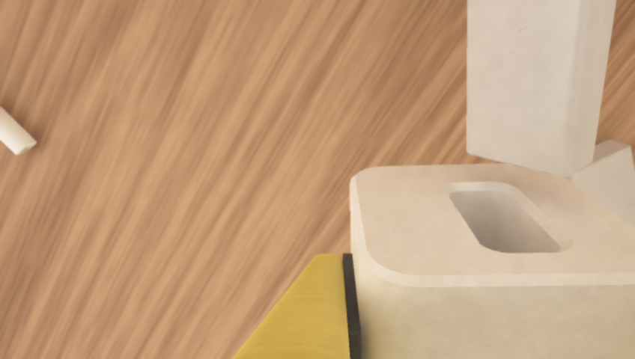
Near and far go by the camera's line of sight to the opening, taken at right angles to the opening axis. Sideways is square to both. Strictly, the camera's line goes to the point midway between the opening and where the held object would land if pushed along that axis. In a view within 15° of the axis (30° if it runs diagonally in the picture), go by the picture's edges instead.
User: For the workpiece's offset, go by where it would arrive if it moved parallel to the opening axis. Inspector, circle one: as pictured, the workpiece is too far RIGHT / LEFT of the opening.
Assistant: Right
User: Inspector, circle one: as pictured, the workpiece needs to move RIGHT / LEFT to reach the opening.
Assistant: Left
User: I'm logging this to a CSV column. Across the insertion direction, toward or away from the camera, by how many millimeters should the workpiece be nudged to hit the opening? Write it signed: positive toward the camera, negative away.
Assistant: 10.3
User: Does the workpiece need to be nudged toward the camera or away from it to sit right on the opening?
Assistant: Toward it
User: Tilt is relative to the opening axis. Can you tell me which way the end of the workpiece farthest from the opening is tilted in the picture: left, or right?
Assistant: Left
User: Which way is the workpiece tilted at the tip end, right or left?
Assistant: Right
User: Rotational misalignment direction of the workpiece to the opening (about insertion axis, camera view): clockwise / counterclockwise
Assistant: counterclockwise
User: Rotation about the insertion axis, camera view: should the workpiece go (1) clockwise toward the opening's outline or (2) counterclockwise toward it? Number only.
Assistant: 1
